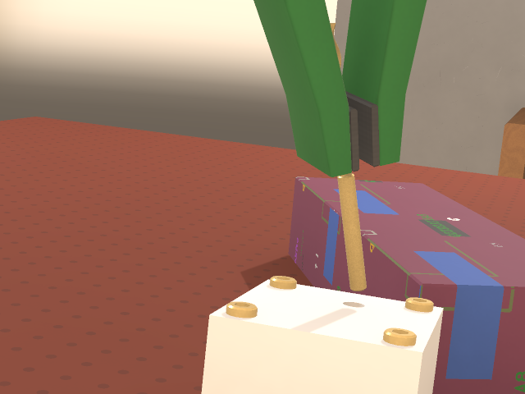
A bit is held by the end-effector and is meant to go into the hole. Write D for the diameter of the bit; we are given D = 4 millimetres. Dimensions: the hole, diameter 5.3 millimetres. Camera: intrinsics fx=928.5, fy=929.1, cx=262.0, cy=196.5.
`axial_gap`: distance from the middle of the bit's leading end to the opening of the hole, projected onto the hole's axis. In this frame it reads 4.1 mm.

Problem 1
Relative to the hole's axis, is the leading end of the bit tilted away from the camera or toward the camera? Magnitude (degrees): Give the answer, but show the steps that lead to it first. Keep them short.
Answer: If it were straight, the bit would be seen about 79° from end-on
It's seen about 69° from end-on
Its tail end leans 79 - 69 = 10° toward the camera, so its leading end points away from the camera
Answer: Away, 10°
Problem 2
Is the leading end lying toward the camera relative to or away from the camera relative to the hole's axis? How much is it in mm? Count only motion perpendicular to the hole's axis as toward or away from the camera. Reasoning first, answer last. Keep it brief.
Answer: Leading end at (358, 289), hole at (353, 304)
Gap along the axis ≈ 4.1 mm
Pushed straight in, it lands at (356, 305)
Its miss has a component of 0.9 px toward the camera
Scale that way ≈ 0.89 px/mm
Offset = 0.9 / 0.89 = 1.0 mm
Answer: Toward, 1.0 mm
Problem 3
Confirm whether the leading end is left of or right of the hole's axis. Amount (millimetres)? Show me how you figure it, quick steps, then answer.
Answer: Leading end at (358, 289), hole at (353, 304)
Gap along the axis ≈ 4.1 mm
Pushed straight in, it lands at (356, 305)
Its miss has a component of 2.9 px right
Scale that way ≈ 4.17 px/mm
Offset = 2.9 / 4.17 = 0.7 mm
Answer: Right, 0.7 mm
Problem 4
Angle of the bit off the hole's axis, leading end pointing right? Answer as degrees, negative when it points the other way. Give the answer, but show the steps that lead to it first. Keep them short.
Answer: Leading end at (358, 289)
20 mm back along its center line: (349, 209)
If it were straight, that would be at (368, 206)
The difference has a component of 18.3 px left
At about 4.25 px/mm, that's 18.3 / 4.25 = 4.3 mm
Its tail end leans asin(4.3 / 20) = 12° that way, so its leading end points right
Answer: 12
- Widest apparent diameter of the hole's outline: 22 px
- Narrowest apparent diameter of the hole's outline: 5 px
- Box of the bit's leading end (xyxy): [350, 286, 366, 292]
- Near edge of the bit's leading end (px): (358, 292)
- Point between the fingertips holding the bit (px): (347, 158)
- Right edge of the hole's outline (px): (364, 306)
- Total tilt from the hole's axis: 16°
